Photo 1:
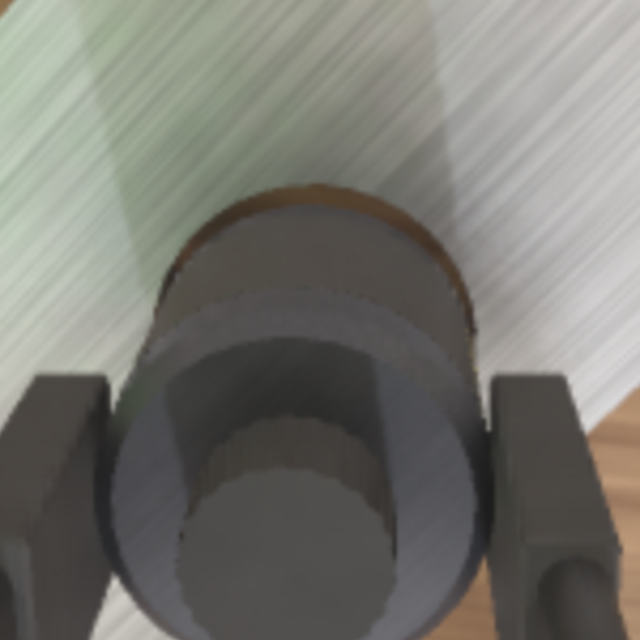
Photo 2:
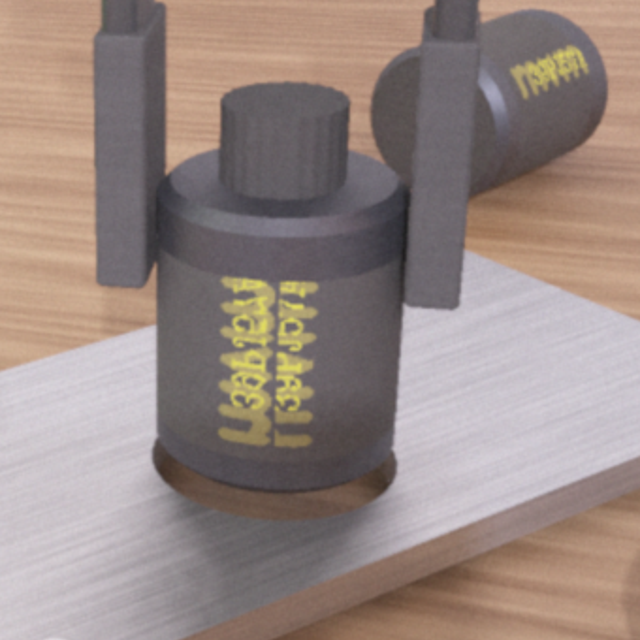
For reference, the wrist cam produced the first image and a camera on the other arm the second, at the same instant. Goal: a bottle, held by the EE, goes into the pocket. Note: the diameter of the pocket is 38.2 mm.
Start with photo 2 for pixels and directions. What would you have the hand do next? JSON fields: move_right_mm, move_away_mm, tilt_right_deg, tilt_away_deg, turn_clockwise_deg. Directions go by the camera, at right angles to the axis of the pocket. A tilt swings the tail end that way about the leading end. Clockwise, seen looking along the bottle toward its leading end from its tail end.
{"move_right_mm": 0.0, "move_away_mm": 0.5, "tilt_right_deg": 0, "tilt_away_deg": 0, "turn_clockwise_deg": 0}

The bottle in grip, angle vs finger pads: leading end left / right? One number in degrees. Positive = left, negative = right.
0
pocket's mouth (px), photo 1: [314, 344]
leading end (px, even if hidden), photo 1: [313, 357]
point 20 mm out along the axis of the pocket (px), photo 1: [306, 402]
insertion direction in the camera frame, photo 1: [0.00, -0.35, 0.94]
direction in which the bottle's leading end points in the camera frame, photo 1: [0.00, -0.35, 0.94]
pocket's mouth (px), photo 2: [272, 456]
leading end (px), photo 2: [273, 440]
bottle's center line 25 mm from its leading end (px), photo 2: [278, 296]
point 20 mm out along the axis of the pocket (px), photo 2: [276, 343]
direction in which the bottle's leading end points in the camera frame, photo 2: [0.06, 0.91, 0.40]
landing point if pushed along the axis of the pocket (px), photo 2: [272, 457]
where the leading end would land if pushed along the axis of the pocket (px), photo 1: [314, 348]

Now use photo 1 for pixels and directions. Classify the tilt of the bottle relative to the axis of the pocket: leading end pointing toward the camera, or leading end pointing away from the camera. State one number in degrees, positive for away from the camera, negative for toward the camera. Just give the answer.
0

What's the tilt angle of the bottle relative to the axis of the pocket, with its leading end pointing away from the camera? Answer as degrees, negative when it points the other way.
0
